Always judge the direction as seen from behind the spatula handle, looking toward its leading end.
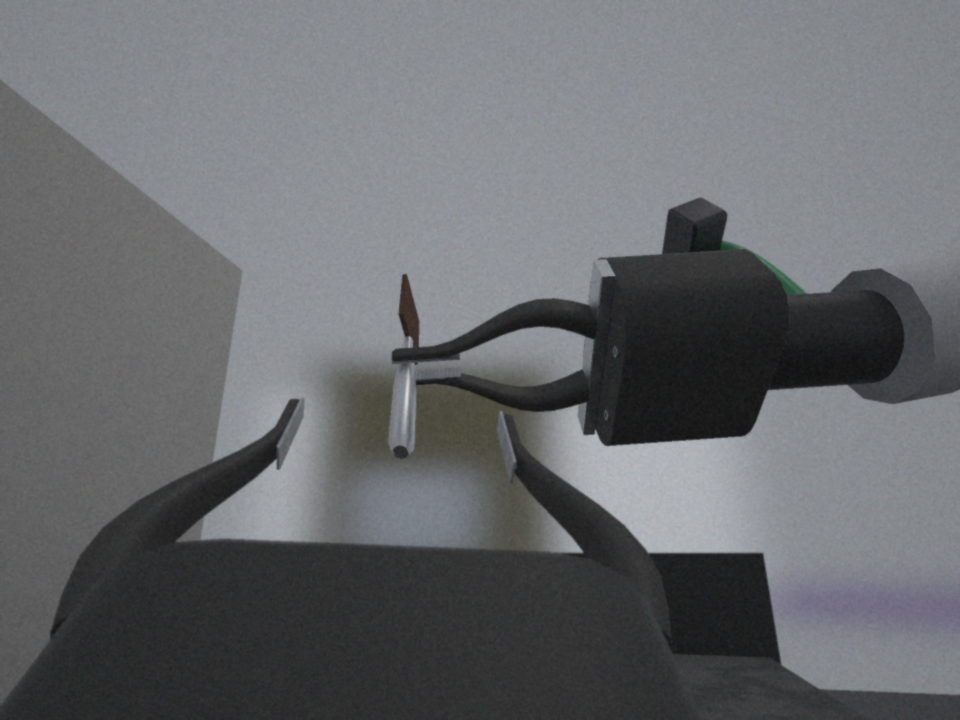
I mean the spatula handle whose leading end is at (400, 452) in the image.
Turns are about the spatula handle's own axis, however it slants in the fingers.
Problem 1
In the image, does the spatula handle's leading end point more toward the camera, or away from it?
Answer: Toward
